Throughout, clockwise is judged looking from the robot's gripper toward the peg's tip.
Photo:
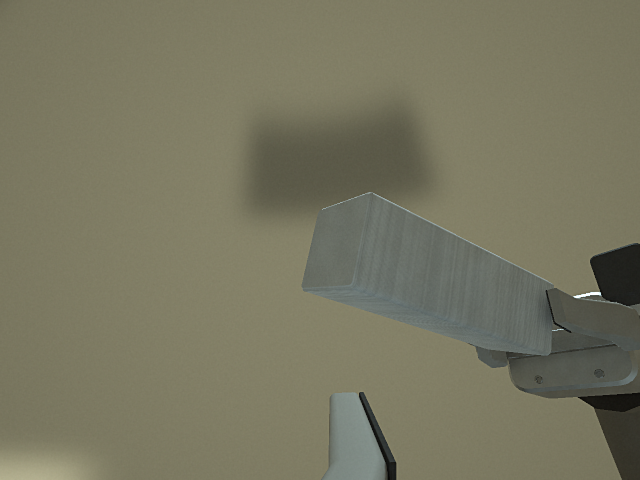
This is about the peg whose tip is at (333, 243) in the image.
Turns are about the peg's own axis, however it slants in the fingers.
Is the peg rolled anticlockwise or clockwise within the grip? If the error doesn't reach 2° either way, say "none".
Anticlockwise
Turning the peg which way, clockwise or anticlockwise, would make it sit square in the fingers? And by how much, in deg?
Clockwise, 16°
